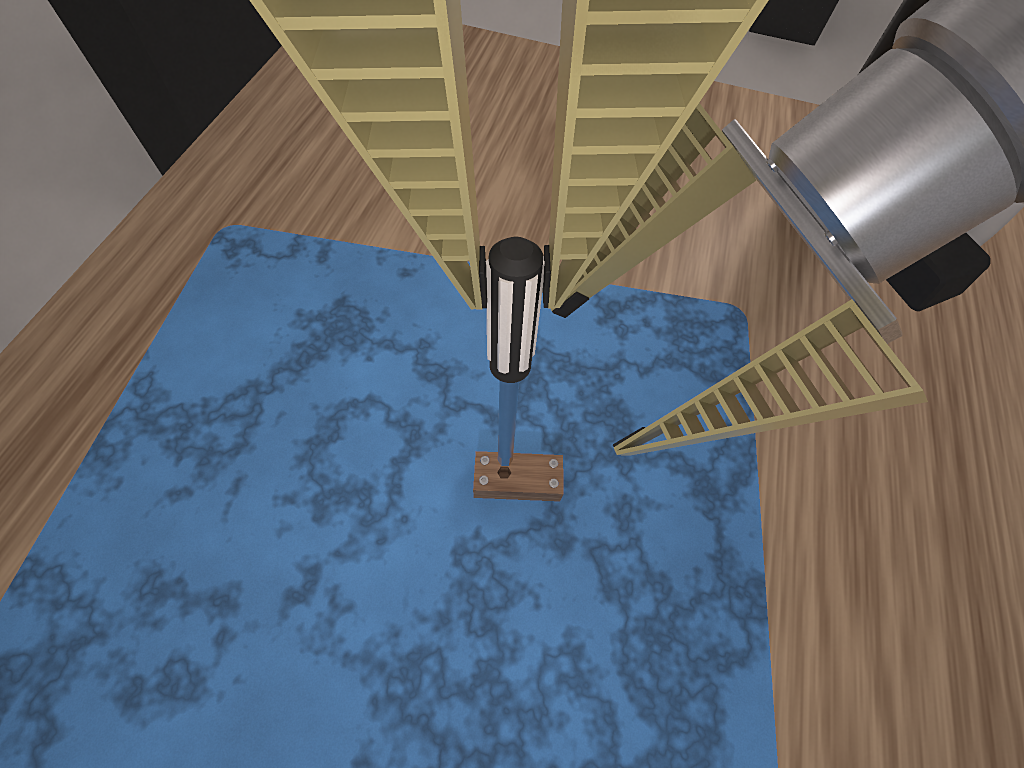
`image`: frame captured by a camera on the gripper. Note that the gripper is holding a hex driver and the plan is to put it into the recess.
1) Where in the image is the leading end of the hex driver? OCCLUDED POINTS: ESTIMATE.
(505, 460)
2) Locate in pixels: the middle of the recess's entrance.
(504, 472)
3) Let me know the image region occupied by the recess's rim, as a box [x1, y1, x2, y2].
[497, 466, 511, 478]
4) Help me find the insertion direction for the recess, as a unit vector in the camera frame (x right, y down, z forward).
[-0.05, 0.47, 0.88]
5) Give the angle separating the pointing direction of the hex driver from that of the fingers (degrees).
3.4°
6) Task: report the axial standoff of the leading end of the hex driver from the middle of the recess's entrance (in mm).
28 mm
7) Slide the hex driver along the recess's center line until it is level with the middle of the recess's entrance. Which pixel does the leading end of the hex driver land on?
(503, 477)
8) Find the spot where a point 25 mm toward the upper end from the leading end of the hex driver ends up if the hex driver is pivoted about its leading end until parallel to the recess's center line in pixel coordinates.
(507, 441)
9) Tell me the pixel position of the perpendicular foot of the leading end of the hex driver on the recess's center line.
(506, 454)
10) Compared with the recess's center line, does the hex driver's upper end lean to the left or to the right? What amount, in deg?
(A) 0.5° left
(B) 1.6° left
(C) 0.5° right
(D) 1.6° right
B
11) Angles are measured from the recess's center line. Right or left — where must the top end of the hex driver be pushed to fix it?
It must be pushed to the right.
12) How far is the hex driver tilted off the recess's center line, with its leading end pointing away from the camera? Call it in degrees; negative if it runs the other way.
-3.5
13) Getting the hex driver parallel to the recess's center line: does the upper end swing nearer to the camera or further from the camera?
nearer
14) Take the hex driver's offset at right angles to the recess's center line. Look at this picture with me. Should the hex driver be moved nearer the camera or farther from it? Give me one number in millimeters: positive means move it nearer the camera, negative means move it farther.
-3 mm
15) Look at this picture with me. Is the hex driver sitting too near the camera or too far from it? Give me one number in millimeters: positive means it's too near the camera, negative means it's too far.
+3 mm
